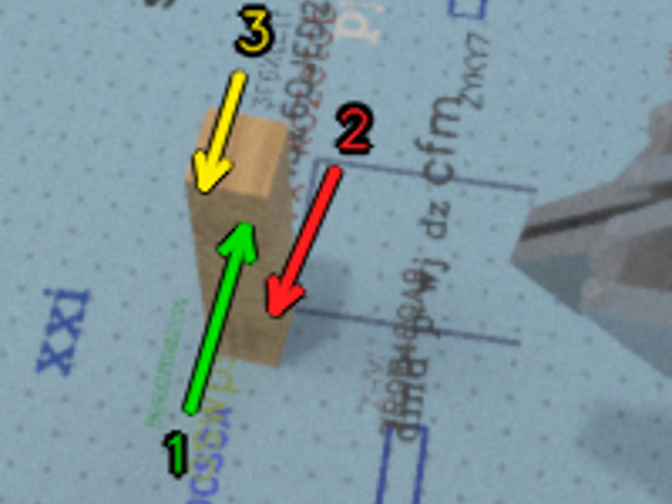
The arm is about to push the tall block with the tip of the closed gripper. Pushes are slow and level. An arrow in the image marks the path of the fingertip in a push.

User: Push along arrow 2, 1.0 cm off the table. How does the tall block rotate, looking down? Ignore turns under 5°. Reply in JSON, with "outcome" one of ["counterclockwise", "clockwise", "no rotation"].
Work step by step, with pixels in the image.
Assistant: The push goes from [335, 171] to [275, 310].
In the image, it goes mostly down.
The center of mass is at [246, 248]. Projected to the push's height, it's at [252, 314].
The push's line passes right of the center of mass.
Pushing down, right of the center of mass, turns it clockwise.
Answer: {"outcome": "clockwise"}
